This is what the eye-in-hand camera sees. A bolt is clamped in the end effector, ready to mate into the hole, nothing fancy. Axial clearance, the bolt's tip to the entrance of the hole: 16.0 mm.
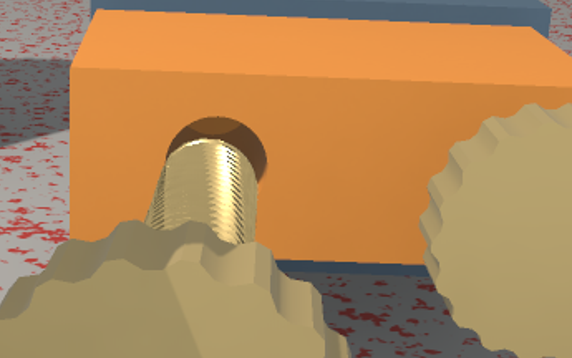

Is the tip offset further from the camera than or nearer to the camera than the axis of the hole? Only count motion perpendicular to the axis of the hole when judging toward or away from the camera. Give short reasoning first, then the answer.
Tip at [208, 185], hole at [216, 166]
Gap along the axis ≈ 16.0 mm
Pushed straight in, it lands at [207, 150]
Its miss has a component of 16.1 px nearer to the camera
Scale that way ≈ 7.42 px/mm
Offset = 16.1 / 7.42 = 2.2 mm
Final answer: nearer

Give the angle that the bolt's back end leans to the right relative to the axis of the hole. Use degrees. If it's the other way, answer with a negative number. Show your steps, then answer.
Tip at [208, 185]
50 mm back along its center line: [177, 343]
If it were straight, that would be at [211, 355]
The difference has a component of 33.8 px to the left
At about 11.95 px/mm, that's 33.8 / 11.95 = 2.8 mm
Its back end leans asin(2.8 / 50) = 3° that way, so its tip points to the right
Final answer: -3

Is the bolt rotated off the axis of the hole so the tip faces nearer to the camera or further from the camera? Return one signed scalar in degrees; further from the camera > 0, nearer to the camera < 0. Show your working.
Tip at [208, 185]
50 mm back along its center line: [177, 343]
If it were straight, that would be at [211, 355]
The difference has a component of 12.8 px nearer to the camera
At about 10.96 px/mm, that's 12.8 / 10.96 = 1.2 mm
Its back end leans asin(1.2 / 50) = 1° that way, so its tip points further from the camera
Final answer: 1

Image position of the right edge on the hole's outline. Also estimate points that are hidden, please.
[267, 165]

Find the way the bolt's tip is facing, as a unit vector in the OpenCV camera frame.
[0.05, -0.34, 0.94]

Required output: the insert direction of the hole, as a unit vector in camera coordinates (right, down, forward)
[0.00, -0.36, 0.93]
